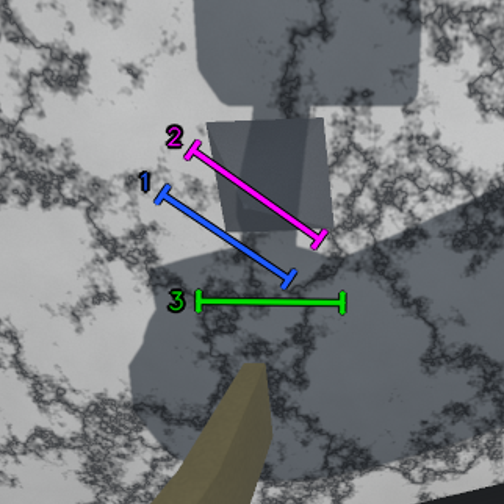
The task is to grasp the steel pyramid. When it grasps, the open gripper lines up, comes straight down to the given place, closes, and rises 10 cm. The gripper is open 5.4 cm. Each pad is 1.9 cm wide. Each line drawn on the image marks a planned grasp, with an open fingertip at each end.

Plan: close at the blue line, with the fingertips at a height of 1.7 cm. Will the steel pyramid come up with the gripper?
No
